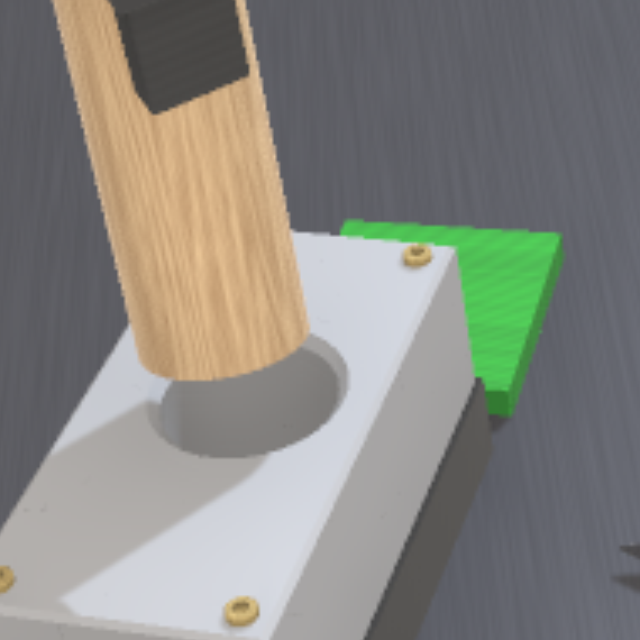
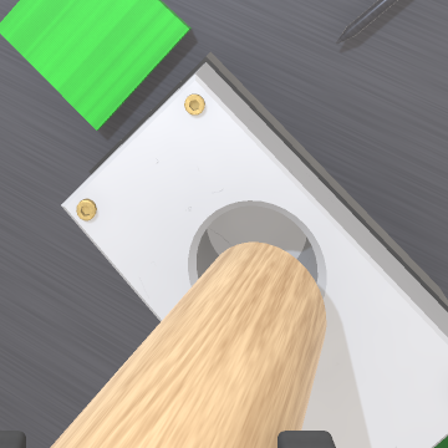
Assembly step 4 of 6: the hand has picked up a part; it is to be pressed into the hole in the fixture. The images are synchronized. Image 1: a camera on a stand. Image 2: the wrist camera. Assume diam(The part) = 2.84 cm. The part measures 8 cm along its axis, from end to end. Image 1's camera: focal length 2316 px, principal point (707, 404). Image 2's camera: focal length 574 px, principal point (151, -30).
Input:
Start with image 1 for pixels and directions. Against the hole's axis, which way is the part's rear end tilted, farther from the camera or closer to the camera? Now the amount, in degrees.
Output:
farther, 13 degrees

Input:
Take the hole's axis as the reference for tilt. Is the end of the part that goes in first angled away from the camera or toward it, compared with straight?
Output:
toward

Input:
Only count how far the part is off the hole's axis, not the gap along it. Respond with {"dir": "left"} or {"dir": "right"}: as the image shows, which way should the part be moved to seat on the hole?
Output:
{"dir": "right"}

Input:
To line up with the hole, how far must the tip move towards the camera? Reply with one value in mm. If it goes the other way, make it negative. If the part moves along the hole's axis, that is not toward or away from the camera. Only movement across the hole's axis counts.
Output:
-2.1

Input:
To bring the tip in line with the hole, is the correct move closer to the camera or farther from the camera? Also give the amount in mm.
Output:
farther, 2.1 mm
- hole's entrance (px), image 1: (247, 390)
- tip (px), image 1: (224, 340)
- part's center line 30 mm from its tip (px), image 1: (188, 173)
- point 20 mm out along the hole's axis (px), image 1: (227, 298)
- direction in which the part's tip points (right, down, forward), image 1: [0.10, 0.88, 0.47]
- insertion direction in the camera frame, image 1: [0.04, 0.75, 0.66]
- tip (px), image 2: (262, 307)
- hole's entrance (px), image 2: (255, 270)
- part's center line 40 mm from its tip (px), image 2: (211, 404)
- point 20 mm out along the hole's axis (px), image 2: (255, 312)
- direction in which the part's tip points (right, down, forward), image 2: [0.39, 0.13, 0.91]
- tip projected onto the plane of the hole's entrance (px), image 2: (261, 281)
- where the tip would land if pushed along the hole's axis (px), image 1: (238, 400)
